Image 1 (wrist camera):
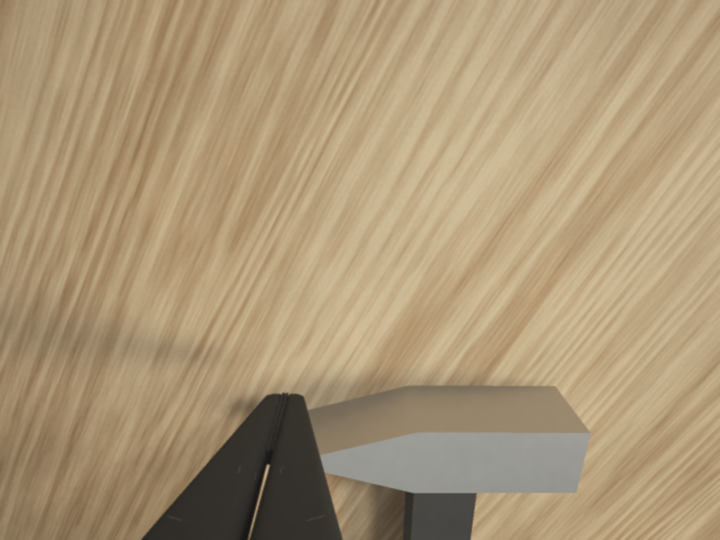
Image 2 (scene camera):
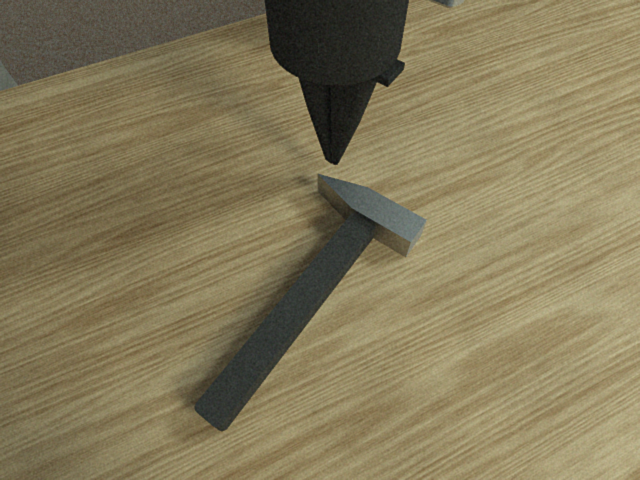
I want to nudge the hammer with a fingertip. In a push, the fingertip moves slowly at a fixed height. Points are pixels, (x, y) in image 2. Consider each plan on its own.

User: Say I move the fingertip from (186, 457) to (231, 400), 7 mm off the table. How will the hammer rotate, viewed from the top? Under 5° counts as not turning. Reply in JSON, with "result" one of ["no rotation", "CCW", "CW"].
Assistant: {"result": "no rotation"}

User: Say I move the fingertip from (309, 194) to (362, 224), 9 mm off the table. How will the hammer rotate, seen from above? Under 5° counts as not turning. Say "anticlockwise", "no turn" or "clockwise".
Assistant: no turn

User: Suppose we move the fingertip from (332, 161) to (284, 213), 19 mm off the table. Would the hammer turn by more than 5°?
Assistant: Yes.
